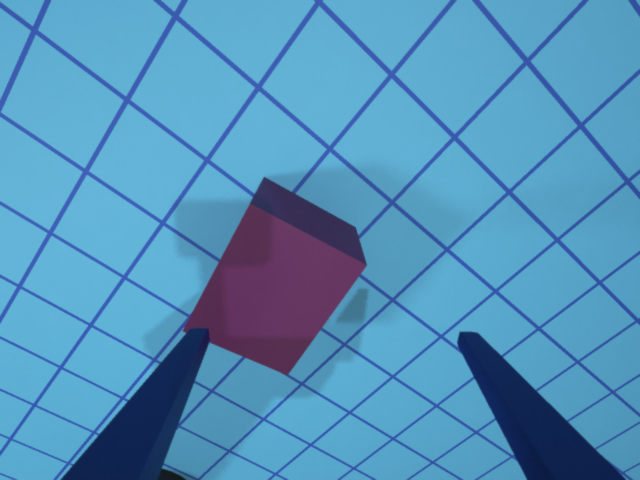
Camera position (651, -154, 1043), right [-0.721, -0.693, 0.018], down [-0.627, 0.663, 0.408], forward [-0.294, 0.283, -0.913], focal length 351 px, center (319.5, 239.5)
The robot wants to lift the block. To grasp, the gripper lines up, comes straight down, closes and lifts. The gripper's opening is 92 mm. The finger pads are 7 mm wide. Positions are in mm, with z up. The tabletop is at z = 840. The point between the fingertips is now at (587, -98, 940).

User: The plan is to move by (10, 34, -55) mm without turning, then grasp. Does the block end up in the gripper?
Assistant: Yes
